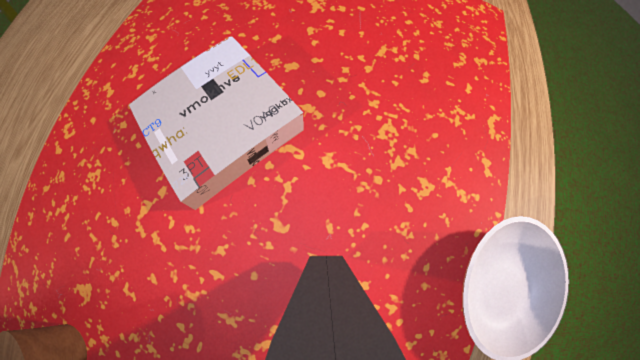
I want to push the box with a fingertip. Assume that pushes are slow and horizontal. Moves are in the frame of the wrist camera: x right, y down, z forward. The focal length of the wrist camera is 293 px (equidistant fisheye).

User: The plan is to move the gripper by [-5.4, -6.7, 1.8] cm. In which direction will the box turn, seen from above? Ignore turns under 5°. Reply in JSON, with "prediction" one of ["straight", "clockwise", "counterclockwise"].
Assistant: {"prediction": "straight"}

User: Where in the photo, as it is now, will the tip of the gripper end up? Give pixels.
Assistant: [232, 137]

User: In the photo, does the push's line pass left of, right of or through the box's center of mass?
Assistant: Through it

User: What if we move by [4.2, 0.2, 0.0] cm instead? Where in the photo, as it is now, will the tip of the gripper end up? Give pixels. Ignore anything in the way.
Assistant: [404, 263]

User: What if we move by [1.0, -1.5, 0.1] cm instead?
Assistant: [344, 234]

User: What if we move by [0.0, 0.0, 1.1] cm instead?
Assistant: [324, 257]

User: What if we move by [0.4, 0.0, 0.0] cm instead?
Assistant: [332, 262]
